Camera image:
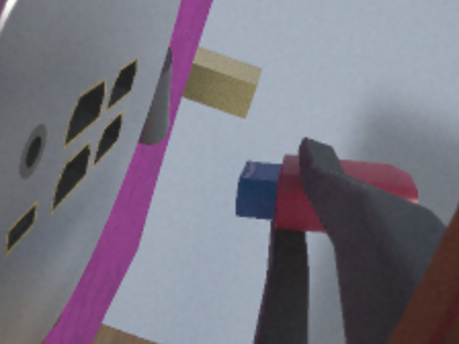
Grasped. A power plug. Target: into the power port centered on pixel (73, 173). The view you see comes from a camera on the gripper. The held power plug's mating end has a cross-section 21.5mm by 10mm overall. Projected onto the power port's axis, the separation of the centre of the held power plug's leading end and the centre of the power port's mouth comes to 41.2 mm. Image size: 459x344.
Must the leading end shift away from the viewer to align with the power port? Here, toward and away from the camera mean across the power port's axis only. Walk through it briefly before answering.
Leading end at (241, 185), power port at (73, 173)
Gap along the axis ≈ 41.2 mm
Pushed straight in, it lands at (106, 137)
Its miss has a component of 19.3 px away from the viewer
Scale that way ≈ 0.87 px/mm
Offset = 19.3 / 0.87 = 22.2 mm
=> no

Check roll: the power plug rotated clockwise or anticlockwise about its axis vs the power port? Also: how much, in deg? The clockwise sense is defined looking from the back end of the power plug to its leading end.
clockwise, 3°

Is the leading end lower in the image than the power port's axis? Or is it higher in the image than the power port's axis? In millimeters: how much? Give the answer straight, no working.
higher, 12.2 mm

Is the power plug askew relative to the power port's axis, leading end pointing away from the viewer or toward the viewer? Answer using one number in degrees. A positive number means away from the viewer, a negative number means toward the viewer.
10

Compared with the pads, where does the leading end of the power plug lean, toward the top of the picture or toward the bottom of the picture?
down

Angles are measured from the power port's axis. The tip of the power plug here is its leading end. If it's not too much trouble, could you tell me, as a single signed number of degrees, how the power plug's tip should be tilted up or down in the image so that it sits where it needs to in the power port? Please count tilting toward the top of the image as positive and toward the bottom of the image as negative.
+12°

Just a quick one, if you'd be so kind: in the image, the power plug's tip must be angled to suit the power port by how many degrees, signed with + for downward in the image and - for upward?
-12°
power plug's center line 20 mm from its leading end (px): (312, 192)
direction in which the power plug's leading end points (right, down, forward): [-0.99, -0.10, 0.05]
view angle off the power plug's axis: 83°
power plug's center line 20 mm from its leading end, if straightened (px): (308, 206)
